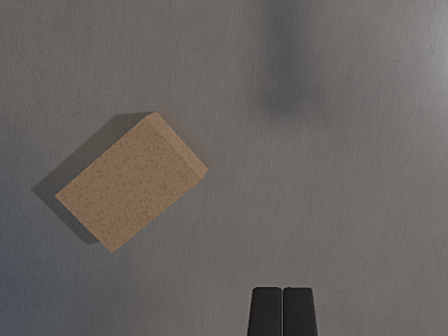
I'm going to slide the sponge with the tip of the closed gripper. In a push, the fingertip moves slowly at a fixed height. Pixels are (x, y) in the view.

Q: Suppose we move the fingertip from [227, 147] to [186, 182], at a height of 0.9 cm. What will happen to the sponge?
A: It slides, and turns clockwise by about 15° (seen from above).
